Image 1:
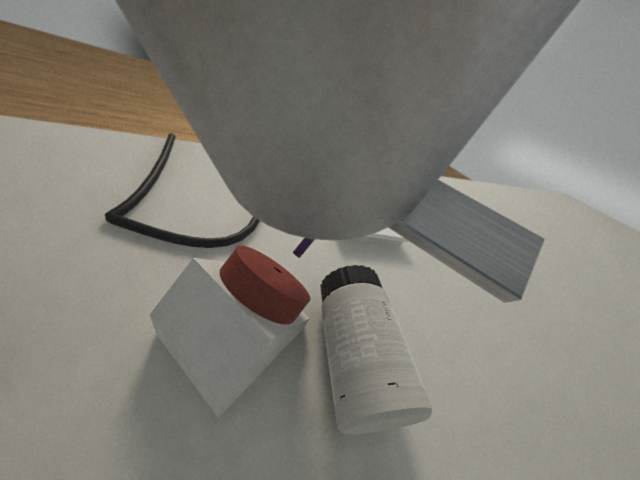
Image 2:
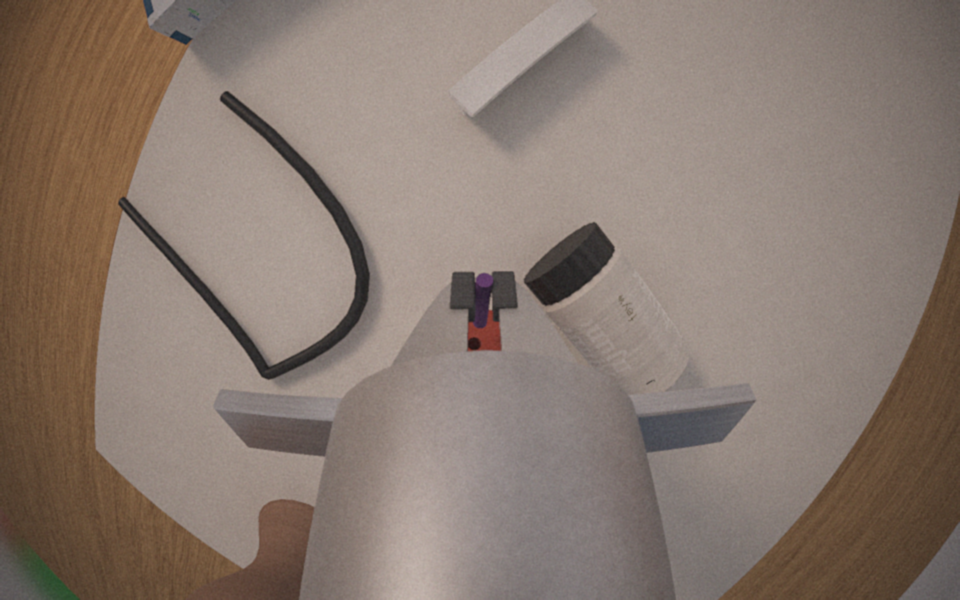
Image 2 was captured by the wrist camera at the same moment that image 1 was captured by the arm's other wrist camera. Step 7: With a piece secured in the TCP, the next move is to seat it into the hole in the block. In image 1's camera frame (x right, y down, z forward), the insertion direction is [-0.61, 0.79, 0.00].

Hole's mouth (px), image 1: (277, 270)
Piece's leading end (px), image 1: (295, 255)
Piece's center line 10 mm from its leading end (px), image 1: (307, 240)
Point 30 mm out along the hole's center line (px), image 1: (312, 224)
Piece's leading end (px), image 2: (480, 322)
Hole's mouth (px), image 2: (474, 343)
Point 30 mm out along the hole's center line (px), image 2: (474, 306)
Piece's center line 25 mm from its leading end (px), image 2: (483, 285)
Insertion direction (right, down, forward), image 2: [-0.02, 0.48, 0.88]
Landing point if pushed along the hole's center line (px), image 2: (479, 335)
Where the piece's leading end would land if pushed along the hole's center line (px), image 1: (282, 272)
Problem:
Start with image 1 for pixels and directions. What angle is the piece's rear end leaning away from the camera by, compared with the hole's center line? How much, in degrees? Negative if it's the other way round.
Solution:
0
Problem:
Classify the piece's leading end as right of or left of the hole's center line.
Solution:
Right
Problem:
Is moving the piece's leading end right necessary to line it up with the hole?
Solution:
No
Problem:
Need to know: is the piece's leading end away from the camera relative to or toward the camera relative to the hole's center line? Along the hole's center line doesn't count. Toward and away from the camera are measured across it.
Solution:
Away
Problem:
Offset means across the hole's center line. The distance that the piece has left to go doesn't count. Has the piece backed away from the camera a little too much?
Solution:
Yes
